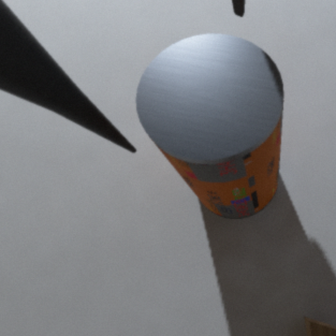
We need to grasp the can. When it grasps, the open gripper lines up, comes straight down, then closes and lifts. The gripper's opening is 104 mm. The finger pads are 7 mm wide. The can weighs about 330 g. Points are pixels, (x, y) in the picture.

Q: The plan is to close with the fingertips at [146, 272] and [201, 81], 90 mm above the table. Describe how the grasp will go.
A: A finger hits the can on the way in.
